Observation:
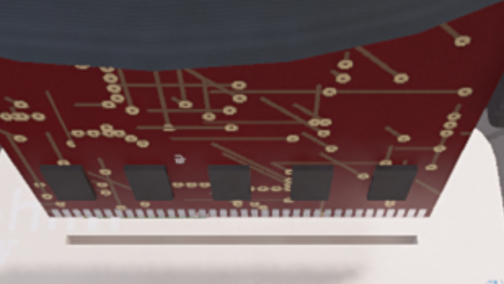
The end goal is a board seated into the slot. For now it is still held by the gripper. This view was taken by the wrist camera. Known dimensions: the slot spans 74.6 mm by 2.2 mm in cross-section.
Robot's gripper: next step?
It's lined up and straight, so slide it straight in.
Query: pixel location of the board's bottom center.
(239, 214)
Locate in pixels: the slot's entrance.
(241, 239)
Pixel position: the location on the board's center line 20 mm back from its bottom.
(235, 165)
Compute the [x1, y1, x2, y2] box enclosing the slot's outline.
[69, 234, 413, 244]
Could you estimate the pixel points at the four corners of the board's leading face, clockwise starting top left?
(58, 210), (420, 210), (421, 218), (57, 218)
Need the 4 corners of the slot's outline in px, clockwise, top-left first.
(70, 234), (412, 234), (413, 244), (69, 244)
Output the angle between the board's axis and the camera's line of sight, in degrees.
24.8
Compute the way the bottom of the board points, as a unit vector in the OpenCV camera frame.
[0.00, 0.43, 0.90]
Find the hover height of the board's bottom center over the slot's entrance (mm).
13
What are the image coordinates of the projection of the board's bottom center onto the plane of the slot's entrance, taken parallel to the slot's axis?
(241, 239)
